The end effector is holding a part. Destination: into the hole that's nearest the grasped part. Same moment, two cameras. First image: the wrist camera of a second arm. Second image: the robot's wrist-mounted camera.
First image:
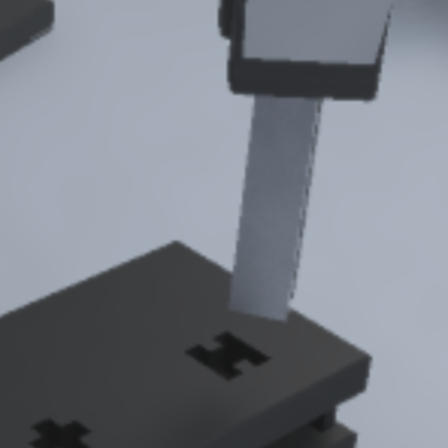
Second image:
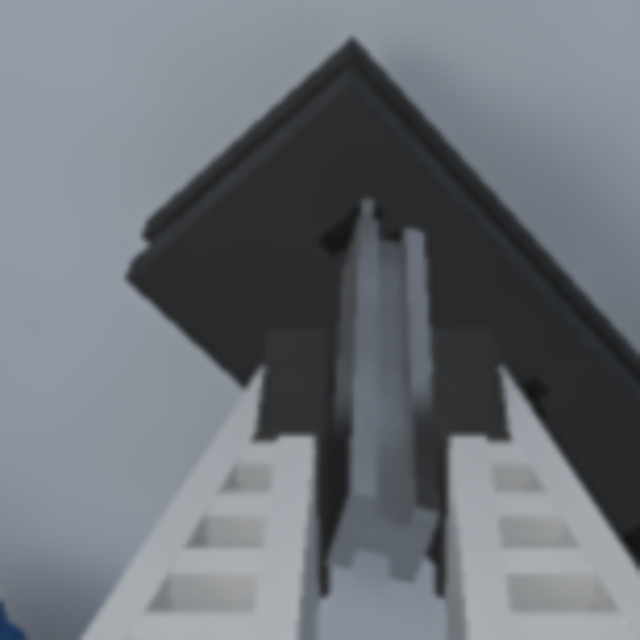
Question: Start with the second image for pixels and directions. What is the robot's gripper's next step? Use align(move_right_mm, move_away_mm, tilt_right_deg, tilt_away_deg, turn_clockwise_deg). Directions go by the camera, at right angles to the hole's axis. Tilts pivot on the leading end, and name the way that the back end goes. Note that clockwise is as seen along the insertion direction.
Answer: align(-2.3, 3.9, 0, 0, 32)
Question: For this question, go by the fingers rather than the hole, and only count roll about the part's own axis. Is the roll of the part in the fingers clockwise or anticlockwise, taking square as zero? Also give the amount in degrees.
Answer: Clockwise, 16.1°
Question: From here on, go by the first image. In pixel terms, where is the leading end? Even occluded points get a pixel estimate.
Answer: [262, 300]
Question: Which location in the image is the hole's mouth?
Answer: [227, 355]
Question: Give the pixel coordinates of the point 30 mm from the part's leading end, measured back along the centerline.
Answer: [286, 120]
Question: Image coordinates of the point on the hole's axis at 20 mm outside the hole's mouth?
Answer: [241, 243]
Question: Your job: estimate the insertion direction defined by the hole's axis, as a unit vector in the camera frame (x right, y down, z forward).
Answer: [-0.07, 0.81, 0.58]
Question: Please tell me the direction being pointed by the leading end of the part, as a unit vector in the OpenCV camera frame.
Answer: [-0.07, 0.80, 0.59]
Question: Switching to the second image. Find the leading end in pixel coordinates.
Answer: [382, 253]
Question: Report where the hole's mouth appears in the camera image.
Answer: [365, 242]
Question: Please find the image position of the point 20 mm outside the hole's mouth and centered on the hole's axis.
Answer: [363, 306]
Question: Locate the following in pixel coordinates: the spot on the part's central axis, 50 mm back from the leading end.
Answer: [382, 461]
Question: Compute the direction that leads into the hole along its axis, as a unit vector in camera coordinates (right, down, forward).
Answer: [0.01, -0.52, 0.85]
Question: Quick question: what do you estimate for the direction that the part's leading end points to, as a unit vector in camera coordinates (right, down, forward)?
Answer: [0.00, -0.52, 0.85]
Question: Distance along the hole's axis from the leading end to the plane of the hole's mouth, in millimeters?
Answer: 12 mm
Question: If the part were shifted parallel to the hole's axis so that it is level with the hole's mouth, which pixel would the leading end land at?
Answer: [383, 217]
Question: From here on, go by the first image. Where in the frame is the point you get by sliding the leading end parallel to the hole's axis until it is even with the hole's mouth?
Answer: [253, 365]
